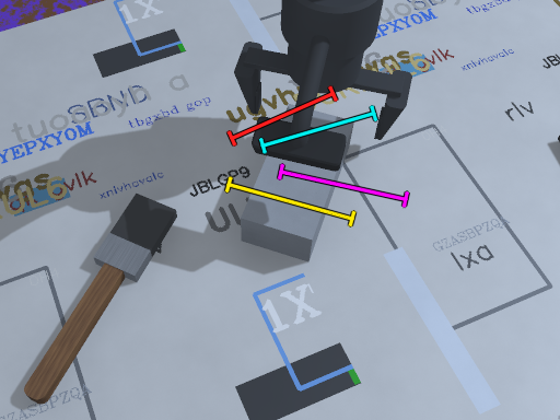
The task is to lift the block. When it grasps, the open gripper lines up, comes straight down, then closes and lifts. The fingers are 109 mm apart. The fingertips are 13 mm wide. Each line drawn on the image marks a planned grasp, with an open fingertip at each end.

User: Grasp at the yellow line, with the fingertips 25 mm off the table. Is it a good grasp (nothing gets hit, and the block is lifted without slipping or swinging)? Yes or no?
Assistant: Yes
